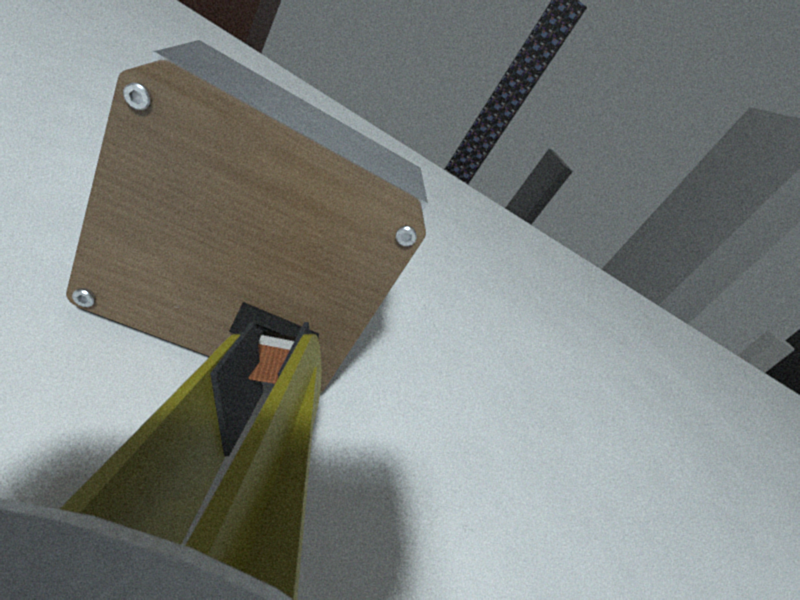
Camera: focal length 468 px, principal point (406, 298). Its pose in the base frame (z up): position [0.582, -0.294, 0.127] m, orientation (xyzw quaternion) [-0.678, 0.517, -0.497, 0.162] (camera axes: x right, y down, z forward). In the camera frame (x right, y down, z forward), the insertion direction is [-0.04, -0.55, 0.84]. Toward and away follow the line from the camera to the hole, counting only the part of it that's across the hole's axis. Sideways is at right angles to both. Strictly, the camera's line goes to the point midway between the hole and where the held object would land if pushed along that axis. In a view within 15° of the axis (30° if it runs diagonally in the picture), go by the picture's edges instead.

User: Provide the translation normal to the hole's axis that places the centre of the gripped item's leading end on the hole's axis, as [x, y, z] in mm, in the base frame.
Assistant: [0.0, 3.3, -5.3]

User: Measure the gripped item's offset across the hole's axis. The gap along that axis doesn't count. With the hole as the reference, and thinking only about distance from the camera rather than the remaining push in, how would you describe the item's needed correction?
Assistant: Further from the camera

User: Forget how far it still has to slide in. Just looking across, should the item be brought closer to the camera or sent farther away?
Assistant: farther away

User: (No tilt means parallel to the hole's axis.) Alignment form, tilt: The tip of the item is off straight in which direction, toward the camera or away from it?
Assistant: The tip is off straight by 16° away from the camera.

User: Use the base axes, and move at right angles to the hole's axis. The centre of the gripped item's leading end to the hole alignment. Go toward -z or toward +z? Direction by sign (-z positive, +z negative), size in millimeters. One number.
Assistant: 5.3

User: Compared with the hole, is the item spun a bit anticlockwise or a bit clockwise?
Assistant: anticlockwise

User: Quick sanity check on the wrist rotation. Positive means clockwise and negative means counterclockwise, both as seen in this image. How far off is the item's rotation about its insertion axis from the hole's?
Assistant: -13°

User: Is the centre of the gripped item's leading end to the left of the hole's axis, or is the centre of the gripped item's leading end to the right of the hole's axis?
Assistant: right

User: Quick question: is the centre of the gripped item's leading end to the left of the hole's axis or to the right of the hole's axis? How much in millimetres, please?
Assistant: right, 4.1 mm

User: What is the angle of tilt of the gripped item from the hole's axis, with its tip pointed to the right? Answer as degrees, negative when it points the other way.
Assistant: -1

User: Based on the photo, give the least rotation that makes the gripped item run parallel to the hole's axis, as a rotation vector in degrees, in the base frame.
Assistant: [0, -16, 1]

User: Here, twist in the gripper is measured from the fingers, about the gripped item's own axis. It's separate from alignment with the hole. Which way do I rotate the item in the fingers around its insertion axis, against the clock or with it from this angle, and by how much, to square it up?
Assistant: Against the clock, 16°

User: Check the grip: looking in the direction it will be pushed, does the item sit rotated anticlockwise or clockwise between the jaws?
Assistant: It sits rotated clockwise between the jaws.
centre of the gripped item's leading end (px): (286, 336)
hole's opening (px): (274, 334)
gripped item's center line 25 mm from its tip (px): (278, 372)
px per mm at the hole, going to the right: 3.1
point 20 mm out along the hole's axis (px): (261, 374)
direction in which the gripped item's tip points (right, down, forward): [-0.15, -0.32, 0.94]
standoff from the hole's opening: 5.2 mm
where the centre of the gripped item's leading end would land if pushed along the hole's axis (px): (289, 326)
